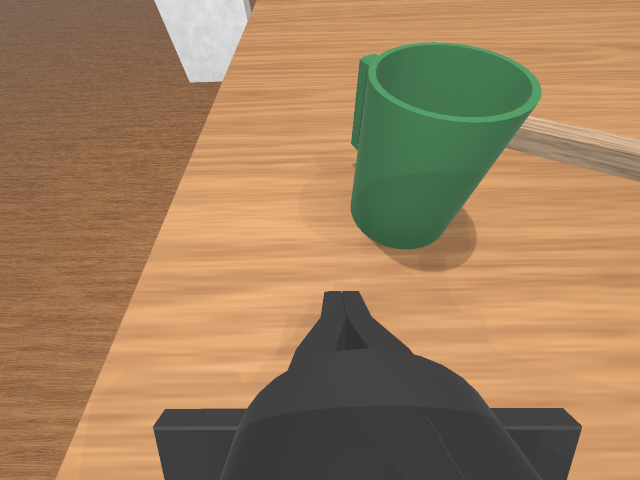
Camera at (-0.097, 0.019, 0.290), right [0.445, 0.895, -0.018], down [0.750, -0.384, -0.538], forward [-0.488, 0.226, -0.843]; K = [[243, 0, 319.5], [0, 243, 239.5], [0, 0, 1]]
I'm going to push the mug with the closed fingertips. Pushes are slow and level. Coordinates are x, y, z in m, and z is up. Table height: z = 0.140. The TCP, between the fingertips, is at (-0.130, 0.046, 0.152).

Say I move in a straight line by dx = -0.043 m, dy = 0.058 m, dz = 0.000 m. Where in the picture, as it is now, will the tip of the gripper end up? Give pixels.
(383, 218)

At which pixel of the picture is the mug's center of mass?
(408, 161)

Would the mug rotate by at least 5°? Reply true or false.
false

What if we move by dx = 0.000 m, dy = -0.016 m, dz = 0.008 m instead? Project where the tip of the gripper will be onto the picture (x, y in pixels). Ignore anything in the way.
(315, 317)
